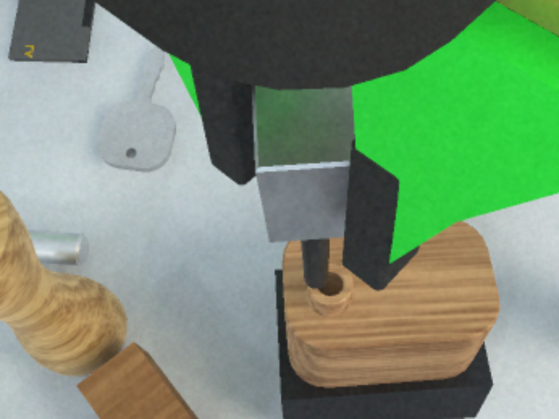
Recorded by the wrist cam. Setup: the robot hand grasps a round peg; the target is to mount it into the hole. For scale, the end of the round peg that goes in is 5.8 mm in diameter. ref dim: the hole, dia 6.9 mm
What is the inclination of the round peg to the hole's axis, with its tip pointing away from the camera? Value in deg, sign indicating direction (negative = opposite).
8

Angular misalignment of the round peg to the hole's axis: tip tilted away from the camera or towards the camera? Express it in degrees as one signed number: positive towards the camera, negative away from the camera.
-8

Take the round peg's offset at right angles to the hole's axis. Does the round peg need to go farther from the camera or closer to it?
Farther from the camera, by 6.3 mm.

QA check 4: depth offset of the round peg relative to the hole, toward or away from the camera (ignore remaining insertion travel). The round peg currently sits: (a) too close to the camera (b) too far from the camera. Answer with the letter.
a

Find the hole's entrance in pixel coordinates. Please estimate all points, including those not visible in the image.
(330, 283)

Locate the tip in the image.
(316, 277)

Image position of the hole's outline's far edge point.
(330, 271)

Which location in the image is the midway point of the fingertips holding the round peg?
(311, 204)

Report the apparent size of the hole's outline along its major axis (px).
27 px

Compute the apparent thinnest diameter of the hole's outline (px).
24 px

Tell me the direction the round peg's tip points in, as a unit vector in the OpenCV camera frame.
[0.00, 0.38, 0.93]

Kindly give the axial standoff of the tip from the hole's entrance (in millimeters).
15.3 mm

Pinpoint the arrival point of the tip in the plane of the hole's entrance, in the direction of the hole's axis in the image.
(316, 305)

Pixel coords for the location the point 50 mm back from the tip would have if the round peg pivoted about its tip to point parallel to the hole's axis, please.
(318, 141)

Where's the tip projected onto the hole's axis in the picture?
(331, 254)

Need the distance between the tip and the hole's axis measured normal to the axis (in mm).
7.2 mm
